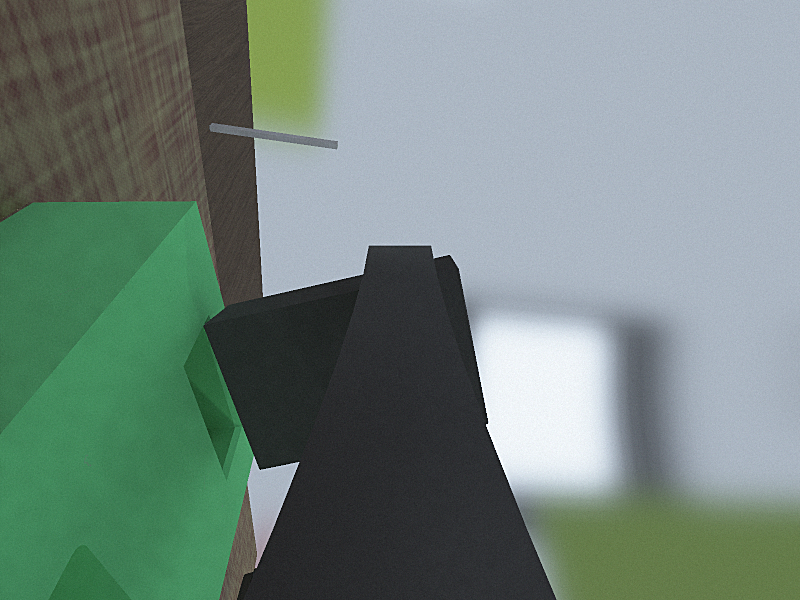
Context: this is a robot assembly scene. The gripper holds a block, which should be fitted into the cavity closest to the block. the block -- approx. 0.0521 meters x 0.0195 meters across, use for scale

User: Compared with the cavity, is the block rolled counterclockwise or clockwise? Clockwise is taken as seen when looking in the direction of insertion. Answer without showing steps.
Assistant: clockwise

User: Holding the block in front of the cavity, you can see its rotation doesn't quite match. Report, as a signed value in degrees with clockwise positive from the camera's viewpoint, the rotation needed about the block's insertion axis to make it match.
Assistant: -18.6 degrees

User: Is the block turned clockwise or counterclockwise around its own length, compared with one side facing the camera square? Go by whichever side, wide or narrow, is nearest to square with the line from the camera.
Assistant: counterclockwise

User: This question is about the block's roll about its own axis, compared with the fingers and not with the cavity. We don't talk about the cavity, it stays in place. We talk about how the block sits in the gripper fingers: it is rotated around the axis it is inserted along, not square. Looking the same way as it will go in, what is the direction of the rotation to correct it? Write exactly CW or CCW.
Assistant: CCW

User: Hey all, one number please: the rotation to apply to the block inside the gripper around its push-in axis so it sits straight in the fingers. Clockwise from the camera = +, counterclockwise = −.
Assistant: -18.6°

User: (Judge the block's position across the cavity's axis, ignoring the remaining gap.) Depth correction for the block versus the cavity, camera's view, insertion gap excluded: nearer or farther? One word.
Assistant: farther

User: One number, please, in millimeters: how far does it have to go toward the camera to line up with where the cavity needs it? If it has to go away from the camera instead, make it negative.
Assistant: -6.2 mm

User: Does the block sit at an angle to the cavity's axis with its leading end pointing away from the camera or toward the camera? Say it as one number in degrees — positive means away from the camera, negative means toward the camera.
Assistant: 9.6

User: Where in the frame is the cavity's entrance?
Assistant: (218, 401)

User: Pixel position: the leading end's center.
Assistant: (243, 386)

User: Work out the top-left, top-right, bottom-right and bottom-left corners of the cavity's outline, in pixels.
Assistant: (208, 323), (240, 427), (226, 473), (187, 366)

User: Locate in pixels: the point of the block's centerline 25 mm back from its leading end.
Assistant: (315, 371)

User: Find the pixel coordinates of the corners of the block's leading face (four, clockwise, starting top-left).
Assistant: (202, 325), (227, 305), (275, 434), (258, 470)

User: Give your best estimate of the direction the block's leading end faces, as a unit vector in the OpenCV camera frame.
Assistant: [-0.97, 0.22, 0.06]

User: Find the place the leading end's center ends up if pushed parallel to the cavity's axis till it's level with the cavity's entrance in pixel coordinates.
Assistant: (212, 387)
